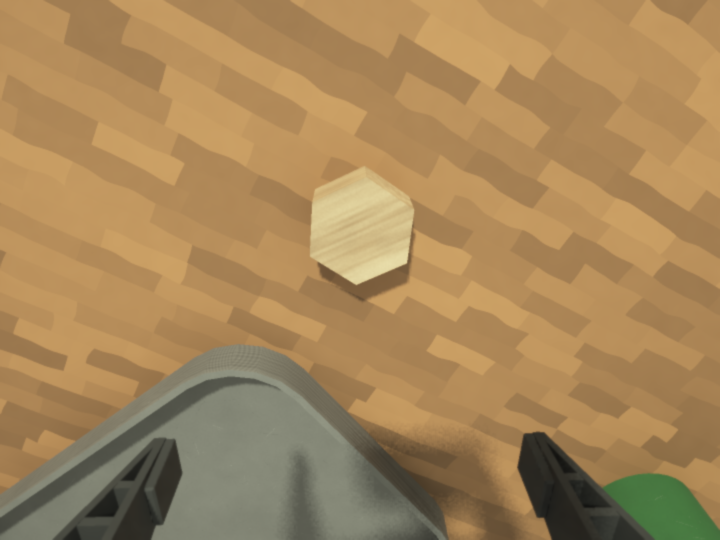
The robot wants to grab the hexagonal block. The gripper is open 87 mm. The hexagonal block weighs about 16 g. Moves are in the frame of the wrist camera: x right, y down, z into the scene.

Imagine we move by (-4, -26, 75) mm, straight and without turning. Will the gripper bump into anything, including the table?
No

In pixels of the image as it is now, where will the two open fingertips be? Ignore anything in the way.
(238, 320) and (450, 318)

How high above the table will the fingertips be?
35 mm

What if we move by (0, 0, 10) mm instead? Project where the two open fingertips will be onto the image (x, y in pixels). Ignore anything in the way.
(193, 441) and (507, 436)

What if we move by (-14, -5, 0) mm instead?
(123, 436) and (463, 430)

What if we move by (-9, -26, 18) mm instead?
(172, 342) and (469, 339)
